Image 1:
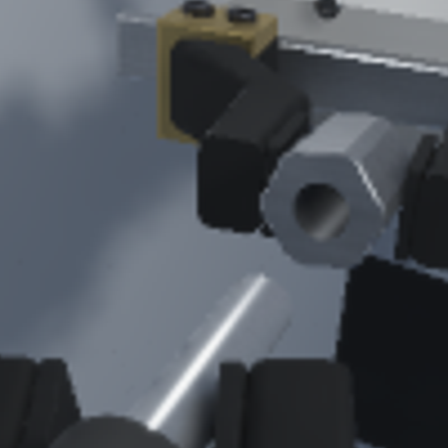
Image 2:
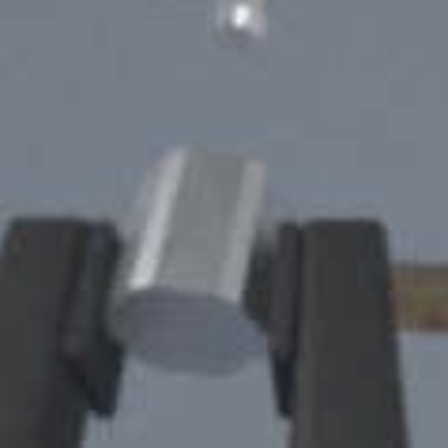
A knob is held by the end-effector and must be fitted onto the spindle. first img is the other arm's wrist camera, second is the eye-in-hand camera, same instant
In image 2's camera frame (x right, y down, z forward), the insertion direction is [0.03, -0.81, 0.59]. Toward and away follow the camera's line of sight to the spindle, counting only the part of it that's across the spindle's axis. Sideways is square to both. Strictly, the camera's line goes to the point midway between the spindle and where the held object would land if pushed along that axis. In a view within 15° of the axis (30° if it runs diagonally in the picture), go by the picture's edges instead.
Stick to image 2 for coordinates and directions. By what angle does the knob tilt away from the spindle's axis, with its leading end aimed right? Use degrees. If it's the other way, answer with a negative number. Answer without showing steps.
2
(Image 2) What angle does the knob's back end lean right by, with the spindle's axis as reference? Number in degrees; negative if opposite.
-2
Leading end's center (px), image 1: [320, 211]
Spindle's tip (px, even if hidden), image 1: [264, 301]
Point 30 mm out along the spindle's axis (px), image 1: [332, 210]
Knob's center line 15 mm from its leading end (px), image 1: [351, 177]
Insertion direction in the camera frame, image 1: [-0.23, 0.52, -0.82]
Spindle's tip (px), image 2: [236, 36]
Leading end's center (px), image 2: [217, 199]
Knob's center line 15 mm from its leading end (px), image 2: [193, 305]
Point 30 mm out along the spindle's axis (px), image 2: [204, 206]
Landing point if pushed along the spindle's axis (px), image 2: [246, 37]
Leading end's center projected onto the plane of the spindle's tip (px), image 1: [253, 299]
